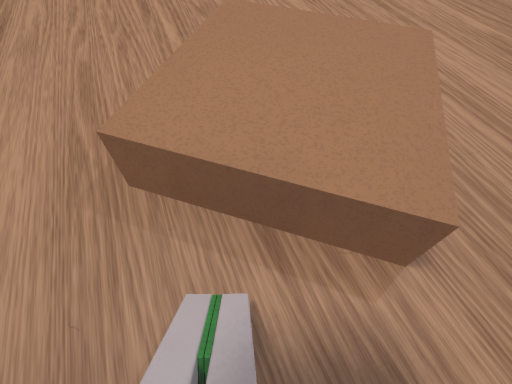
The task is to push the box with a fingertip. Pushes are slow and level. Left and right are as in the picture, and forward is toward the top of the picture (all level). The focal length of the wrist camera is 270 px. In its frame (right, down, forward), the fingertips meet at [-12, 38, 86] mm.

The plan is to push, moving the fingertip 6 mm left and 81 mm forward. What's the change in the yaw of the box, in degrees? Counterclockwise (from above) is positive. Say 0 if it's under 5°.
-19

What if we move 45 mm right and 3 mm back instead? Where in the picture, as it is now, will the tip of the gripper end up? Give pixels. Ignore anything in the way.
[359, 323]

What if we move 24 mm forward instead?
[222, 241]
